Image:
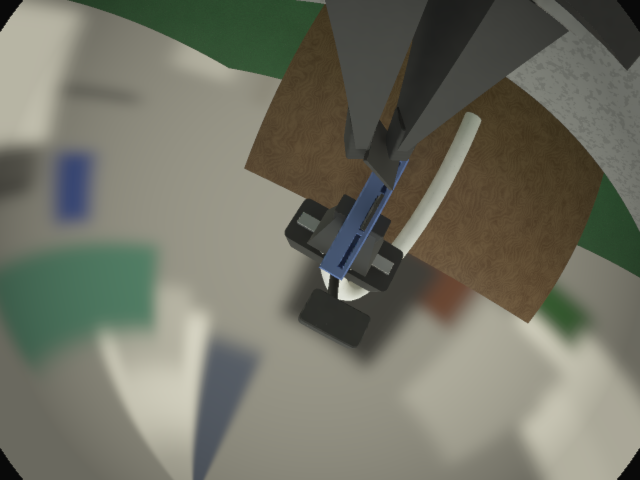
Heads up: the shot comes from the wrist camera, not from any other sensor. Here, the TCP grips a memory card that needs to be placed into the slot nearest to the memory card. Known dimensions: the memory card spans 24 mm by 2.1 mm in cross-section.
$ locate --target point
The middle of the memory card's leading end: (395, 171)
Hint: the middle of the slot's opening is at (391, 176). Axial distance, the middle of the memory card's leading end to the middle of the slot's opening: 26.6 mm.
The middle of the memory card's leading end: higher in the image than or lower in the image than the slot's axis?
Lower
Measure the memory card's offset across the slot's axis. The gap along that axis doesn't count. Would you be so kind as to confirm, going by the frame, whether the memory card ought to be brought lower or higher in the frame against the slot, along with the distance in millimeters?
Higher, 2 mm
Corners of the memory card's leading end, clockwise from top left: (398, 152), (401, 153), (392, 190), (389, 190)
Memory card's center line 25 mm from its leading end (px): (377, 146)
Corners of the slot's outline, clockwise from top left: (397, 159), (401, 162), (384, 193), (380, 191)
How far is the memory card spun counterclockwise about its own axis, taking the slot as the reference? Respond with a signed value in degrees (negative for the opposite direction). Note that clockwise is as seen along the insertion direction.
15.7
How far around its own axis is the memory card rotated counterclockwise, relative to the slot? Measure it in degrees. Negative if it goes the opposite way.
15.7
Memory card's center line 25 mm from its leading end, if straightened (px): (405, 159)
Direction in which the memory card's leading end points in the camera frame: [0.59, 0.24, 0.77]
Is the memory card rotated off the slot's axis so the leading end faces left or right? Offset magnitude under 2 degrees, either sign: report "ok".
Right
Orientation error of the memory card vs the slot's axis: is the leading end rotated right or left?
Right
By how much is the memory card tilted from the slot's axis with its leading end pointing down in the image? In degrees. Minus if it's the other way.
16.8
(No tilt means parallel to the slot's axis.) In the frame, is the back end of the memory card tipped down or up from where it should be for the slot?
up
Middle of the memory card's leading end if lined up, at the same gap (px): (398, 167)
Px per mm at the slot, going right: 1.5
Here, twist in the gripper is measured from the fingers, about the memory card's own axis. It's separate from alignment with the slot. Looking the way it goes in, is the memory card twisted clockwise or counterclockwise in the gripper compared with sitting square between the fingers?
It's twisted clockwise in the gripper.
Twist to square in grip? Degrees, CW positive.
-23.8°
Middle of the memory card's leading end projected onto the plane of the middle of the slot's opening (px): (388, 179)
